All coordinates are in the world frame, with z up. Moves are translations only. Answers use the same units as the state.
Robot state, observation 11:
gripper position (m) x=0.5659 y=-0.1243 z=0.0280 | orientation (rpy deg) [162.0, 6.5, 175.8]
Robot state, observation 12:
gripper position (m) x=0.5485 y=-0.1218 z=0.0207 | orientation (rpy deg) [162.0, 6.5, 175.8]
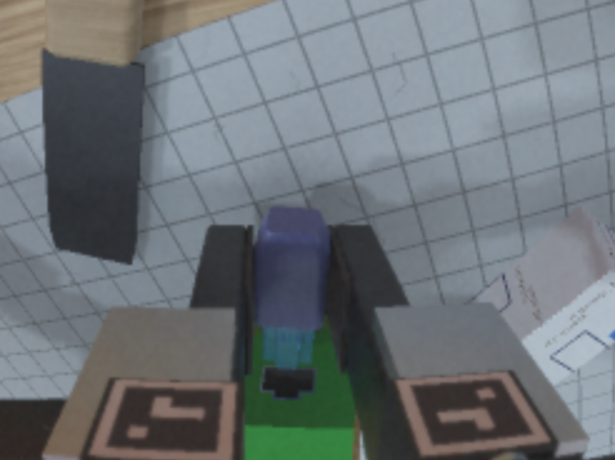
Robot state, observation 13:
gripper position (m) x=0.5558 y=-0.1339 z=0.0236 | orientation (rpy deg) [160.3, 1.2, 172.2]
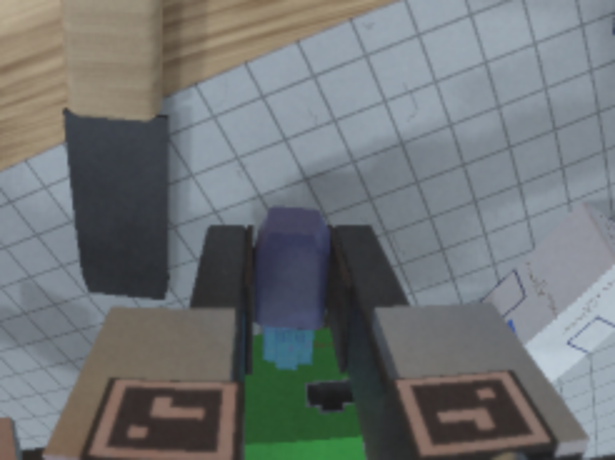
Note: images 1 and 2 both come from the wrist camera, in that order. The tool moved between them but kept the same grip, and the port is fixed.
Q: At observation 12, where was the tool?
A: x=0.5485 y=-0.1218 z=0.0207
